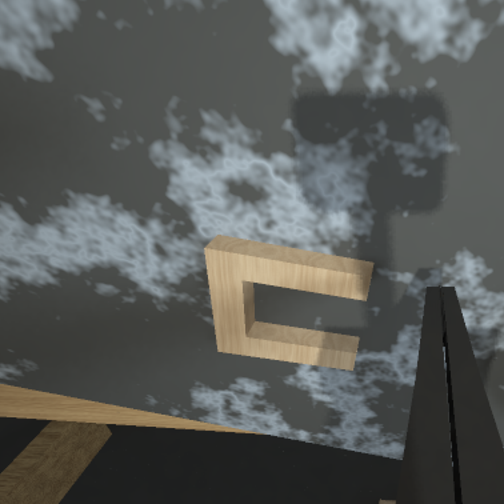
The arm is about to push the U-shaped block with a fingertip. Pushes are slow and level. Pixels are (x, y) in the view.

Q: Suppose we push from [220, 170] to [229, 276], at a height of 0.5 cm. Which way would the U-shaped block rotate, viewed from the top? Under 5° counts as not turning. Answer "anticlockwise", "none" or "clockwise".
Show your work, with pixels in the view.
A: In the view, it goes mostly down.
The center of mass is at [279, 307].
The push's line passes left of the center of mass.
Pushing down, left of the center of mass, turns it counterclockwise.
Answer: anticlockwise
